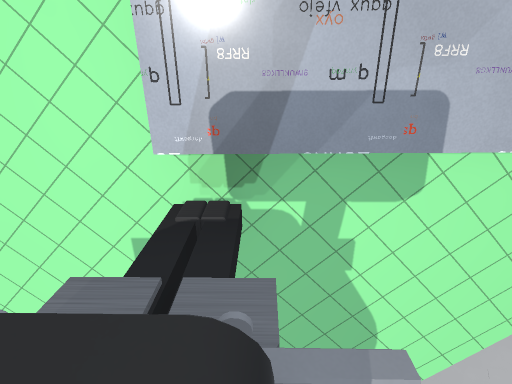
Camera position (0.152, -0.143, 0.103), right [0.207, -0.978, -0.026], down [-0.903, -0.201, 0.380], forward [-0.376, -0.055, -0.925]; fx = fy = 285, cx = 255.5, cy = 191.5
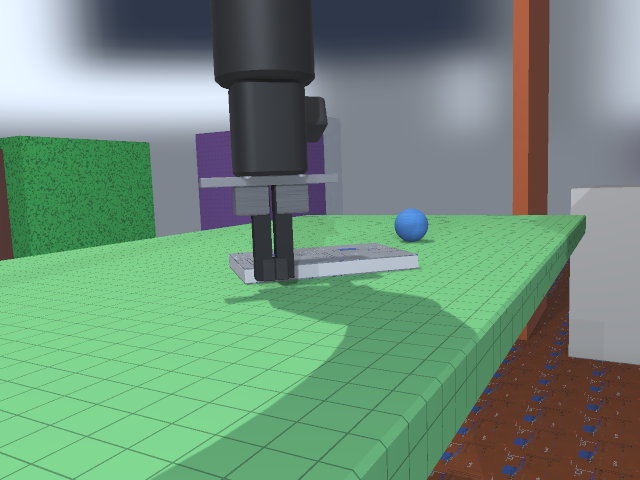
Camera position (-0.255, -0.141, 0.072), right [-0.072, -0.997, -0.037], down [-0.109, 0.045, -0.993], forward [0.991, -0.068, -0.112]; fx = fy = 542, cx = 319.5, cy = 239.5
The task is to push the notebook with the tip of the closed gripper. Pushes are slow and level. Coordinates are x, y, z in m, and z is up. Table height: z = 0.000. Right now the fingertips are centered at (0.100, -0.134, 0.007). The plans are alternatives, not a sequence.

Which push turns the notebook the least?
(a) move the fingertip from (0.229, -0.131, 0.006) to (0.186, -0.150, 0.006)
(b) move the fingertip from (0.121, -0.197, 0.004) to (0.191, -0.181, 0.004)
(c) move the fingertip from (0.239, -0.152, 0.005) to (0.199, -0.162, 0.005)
(c)
